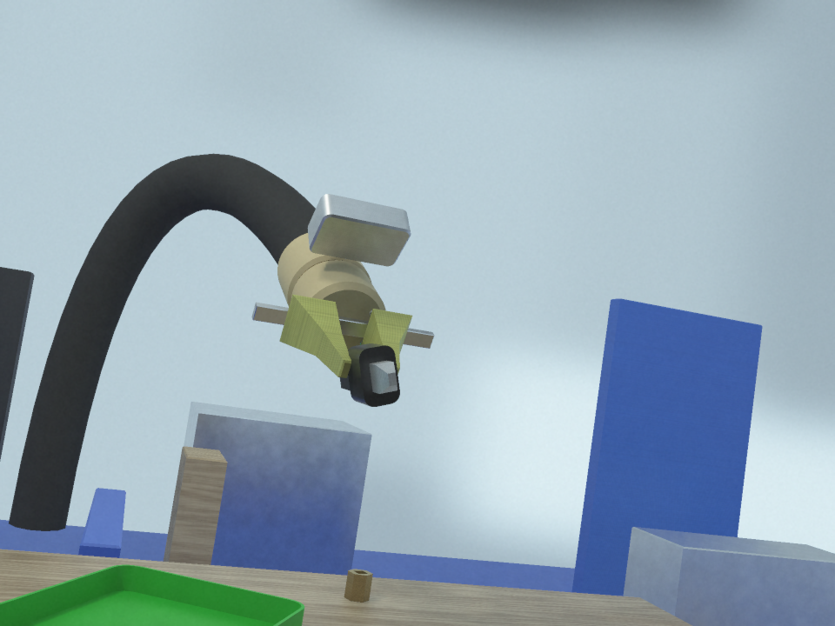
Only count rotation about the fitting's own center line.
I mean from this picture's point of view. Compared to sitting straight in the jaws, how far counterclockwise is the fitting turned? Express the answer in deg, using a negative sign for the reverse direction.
18
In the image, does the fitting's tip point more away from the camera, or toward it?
Toward
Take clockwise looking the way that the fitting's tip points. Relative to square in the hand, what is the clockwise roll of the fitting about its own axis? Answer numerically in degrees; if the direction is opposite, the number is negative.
18
